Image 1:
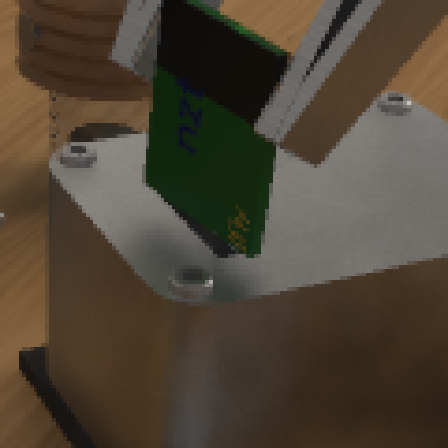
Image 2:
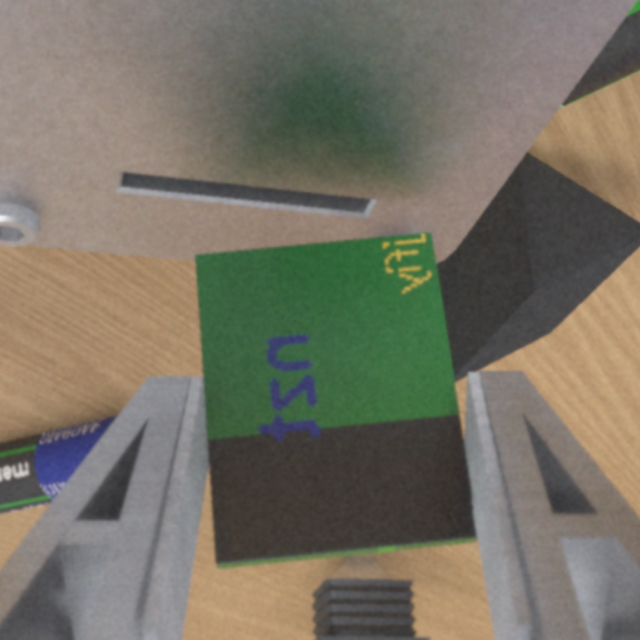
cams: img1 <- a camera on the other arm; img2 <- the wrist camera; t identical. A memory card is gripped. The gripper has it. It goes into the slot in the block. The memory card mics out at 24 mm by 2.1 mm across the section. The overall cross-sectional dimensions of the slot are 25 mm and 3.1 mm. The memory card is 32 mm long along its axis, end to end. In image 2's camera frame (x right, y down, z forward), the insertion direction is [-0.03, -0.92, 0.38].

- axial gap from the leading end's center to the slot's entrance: 0.4 cm
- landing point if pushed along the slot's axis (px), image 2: [312, 215]

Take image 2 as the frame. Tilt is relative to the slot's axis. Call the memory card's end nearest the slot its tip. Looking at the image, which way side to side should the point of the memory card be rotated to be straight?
Right

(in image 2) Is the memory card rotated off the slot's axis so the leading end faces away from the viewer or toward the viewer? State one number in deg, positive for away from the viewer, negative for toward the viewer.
+0.6
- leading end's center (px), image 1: [200, 218]
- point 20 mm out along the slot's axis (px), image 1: [199, 94]
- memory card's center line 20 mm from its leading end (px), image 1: [215, 97]
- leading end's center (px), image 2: [313, 247]
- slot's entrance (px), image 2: [248, 195]
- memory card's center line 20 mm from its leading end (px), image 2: [334, 430]
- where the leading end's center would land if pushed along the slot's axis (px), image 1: [198, 240]
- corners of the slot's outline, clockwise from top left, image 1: [148, 181], [166, 178], [238, 252], [220, 256]

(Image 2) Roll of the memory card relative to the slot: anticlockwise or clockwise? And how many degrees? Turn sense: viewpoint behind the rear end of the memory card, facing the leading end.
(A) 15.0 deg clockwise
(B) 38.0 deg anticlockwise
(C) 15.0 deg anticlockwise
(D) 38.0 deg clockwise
C

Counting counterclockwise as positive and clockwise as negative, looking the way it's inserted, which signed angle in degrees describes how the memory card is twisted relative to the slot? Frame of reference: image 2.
15.0°

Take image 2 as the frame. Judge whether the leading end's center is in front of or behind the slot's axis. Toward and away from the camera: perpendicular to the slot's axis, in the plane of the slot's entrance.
behind
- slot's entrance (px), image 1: [192, 215]

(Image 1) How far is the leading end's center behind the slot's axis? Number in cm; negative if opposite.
-0.8

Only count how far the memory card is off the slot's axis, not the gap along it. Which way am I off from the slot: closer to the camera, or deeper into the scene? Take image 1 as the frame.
Closer to the camera.

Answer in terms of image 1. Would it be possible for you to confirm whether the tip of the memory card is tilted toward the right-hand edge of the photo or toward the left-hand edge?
It is tilted toward the left-hand edge.

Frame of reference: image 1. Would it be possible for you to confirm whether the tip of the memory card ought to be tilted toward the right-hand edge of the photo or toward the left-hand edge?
It ought to be tilted toward the right-hand edge.
